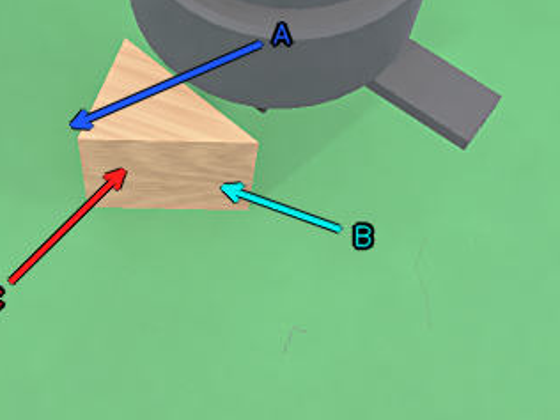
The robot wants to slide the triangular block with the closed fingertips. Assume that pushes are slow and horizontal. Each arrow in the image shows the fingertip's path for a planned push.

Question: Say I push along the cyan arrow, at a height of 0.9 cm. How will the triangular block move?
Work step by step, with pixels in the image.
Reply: The push goes from (338, 228) to (224, 188).
In the image, it goes mostly left.
The center of mass is at (154, 143). Projected to the push's height, it's at (154, 162).
The push's line passes through the center of mass.
Pushing left, through the center of mass, slides it with almost no turn.
Answer: It slides along with almost no turn.
